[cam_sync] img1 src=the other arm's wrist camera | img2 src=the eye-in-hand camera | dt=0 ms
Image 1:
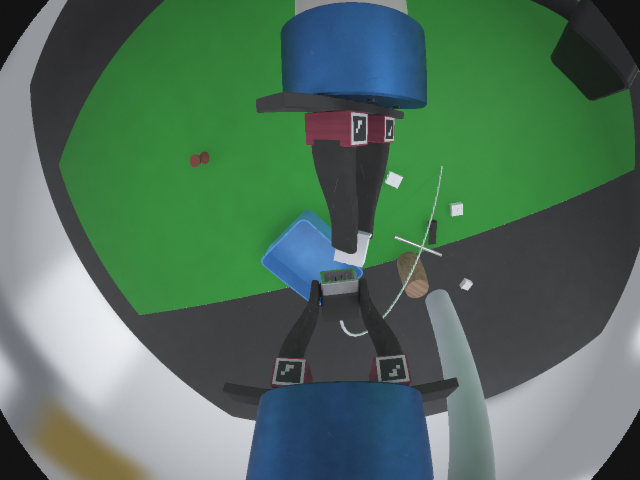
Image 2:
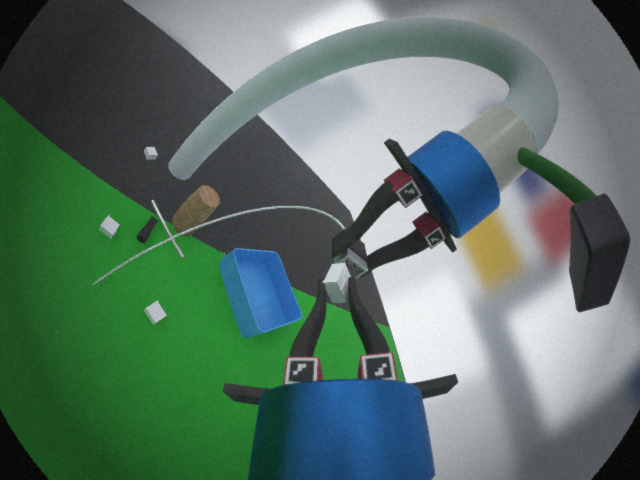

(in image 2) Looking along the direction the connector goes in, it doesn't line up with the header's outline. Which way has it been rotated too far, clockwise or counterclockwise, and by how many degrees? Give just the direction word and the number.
clockwise 23

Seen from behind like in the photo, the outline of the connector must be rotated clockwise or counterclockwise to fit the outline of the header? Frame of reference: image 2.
counterclockwise

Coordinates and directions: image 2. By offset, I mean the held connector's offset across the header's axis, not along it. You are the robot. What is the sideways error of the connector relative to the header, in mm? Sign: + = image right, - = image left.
-7.2 mm

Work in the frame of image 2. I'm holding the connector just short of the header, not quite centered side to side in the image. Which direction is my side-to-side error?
Leftward.

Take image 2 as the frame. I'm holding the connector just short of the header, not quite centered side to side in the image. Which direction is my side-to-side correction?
Rightward.

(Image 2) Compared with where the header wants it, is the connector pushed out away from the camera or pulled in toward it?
Pulled in

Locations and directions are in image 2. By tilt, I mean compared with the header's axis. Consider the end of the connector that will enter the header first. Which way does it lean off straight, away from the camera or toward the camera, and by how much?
Away from the camera, 4°

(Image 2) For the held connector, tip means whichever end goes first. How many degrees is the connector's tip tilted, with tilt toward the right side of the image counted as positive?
17°

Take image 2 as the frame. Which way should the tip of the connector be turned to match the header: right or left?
Left

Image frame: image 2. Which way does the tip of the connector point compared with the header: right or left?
Right

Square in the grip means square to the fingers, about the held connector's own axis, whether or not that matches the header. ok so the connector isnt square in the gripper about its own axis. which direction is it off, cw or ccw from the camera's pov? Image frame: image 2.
ccw

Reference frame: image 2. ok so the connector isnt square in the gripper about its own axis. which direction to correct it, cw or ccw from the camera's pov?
cw

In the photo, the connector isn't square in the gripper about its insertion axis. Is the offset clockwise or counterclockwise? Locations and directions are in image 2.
Counterclockwise
